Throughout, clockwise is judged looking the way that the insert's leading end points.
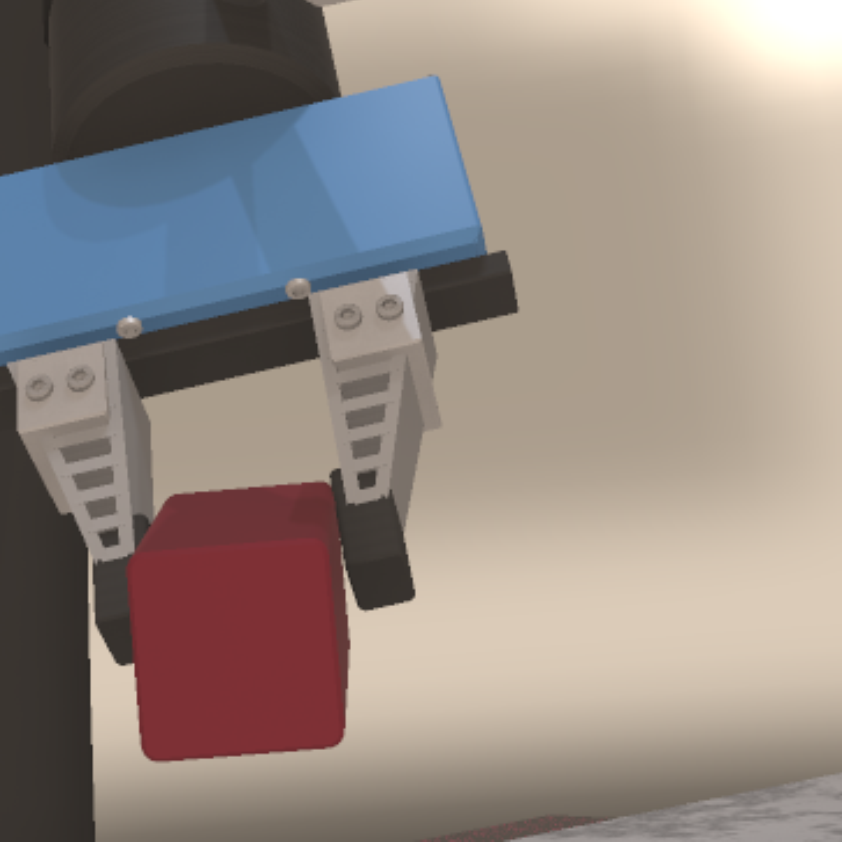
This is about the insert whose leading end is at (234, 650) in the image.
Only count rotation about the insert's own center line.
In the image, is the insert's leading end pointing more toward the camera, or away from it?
toward

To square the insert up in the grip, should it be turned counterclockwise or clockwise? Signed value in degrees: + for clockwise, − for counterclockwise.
8
